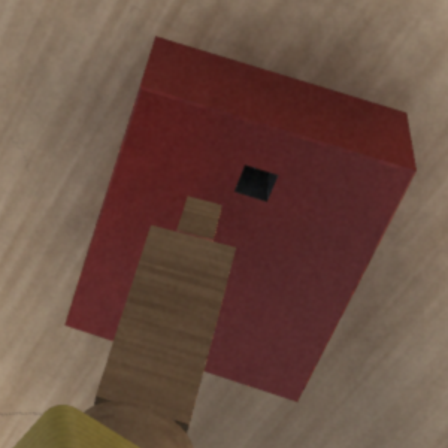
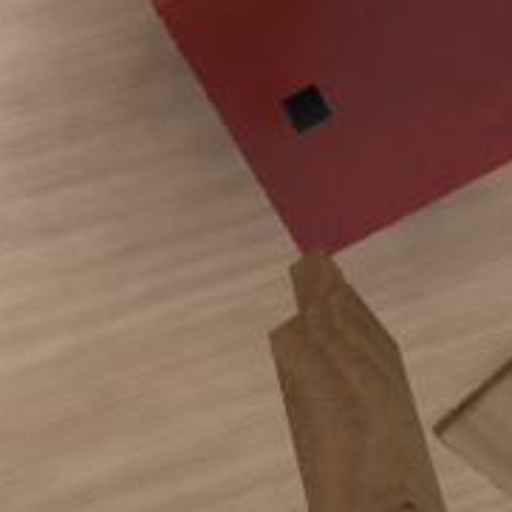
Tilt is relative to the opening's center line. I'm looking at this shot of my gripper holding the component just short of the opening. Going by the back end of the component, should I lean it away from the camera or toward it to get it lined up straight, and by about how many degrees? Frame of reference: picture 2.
Toward the camera, 5°

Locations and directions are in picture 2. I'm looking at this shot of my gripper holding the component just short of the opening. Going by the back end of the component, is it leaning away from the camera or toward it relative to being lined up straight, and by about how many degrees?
Away from the camera, 5°

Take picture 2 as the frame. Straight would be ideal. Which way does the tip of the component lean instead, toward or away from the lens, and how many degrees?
Toward the lens, 5°

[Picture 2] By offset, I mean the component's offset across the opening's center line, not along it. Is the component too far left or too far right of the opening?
left

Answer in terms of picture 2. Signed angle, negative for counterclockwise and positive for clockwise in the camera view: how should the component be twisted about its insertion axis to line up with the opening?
6°

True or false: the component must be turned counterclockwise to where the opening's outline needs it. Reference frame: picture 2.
False

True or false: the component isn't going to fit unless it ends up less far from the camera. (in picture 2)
True
